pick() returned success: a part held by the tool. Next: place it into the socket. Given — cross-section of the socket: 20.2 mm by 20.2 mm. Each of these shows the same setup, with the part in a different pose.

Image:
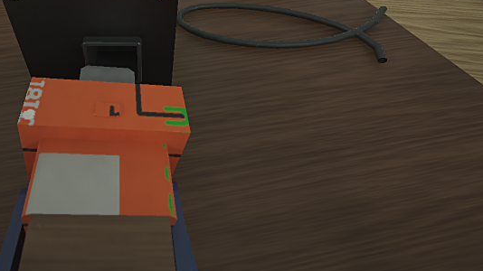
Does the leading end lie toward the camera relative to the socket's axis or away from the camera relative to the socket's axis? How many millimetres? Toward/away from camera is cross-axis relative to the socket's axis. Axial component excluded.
0 mm
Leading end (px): (106, 80)
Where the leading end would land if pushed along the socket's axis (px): (108, 63)

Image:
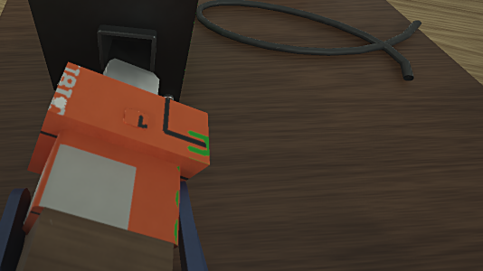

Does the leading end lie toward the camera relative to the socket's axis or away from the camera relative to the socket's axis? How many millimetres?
0 mm
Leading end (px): (127, 77)
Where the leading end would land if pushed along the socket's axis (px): (131, 55)

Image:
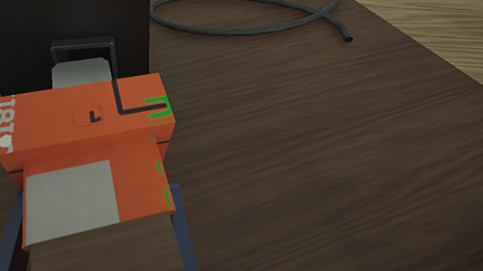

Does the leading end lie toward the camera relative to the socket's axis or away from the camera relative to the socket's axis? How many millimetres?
2 mm toward
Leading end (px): (81, 73)
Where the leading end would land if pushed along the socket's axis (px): (82, 64)

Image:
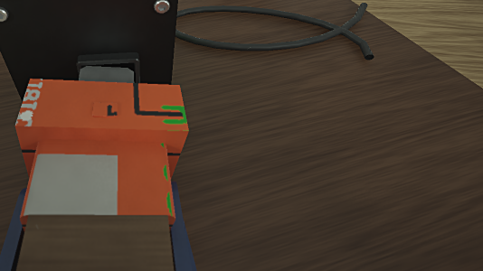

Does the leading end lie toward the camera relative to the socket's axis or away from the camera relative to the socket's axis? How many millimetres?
1 mm toward
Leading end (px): (106, 80)
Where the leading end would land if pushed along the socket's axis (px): (106, 80)

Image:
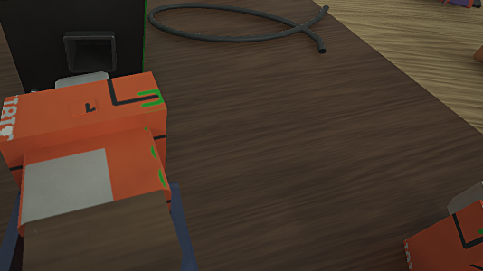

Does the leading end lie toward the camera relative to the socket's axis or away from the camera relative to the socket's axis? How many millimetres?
6 mm toward
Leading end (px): (84, 89)
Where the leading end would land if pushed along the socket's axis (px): (89, 45)

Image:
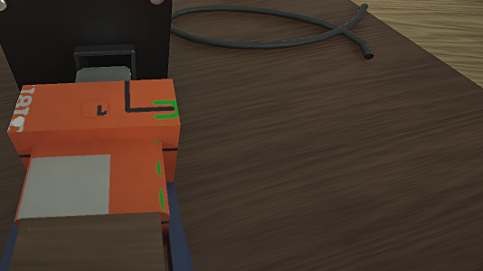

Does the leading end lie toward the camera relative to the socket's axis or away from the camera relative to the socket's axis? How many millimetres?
0 mm
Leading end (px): (106, 80)
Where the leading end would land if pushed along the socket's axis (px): (106, 73)

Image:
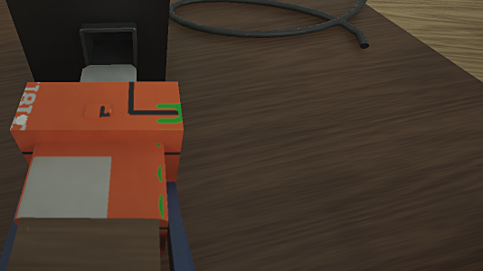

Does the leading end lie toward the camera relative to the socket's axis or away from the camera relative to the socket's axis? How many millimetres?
1 mm toward
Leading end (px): (112, 78)
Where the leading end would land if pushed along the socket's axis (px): (114, 50)

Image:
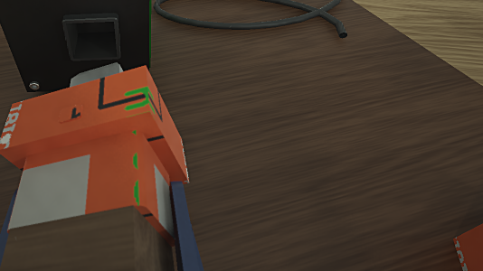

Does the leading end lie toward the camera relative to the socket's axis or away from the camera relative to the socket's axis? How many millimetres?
2 mm away
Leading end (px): (106, 81)
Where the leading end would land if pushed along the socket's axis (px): (108, 45)
